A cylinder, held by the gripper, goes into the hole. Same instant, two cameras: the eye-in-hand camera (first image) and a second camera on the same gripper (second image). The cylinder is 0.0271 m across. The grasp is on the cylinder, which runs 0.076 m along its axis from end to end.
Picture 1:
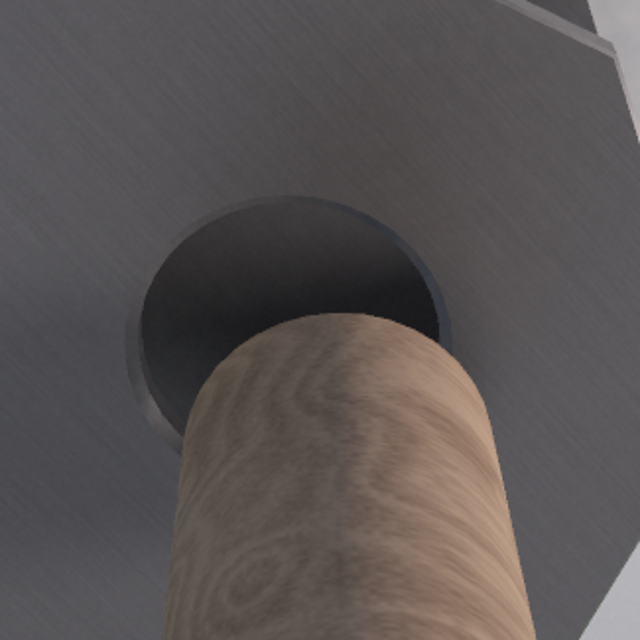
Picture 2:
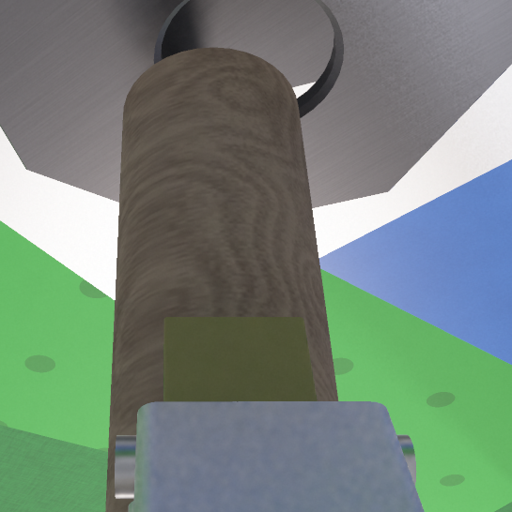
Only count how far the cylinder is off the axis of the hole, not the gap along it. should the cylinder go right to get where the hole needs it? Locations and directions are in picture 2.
yes

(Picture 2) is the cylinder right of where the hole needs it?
no

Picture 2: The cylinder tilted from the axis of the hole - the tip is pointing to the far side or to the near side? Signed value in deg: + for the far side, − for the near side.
-2

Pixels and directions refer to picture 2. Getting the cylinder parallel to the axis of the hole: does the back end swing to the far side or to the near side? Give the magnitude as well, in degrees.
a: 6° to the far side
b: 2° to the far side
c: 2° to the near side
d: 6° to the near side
c

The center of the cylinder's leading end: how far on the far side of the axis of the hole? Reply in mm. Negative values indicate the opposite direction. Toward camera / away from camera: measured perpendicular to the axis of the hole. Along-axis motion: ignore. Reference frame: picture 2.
3.9

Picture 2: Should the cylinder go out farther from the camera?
No
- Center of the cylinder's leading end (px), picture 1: [338, 455]
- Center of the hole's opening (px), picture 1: [288, 348]
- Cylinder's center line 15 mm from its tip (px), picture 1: [342, 546]
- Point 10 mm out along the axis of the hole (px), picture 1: [284, 399]
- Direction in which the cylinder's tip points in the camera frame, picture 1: [-0.04, -0.30, 0.95]
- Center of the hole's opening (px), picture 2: [248, 60]
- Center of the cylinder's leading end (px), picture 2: [210, 118]
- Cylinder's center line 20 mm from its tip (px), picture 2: [215, 214]
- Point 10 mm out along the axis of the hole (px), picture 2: [252, 100]
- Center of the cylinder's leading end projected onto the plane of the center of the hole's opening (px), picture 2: [209, 83]
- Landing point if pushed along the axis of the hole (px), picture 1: [339, 408]
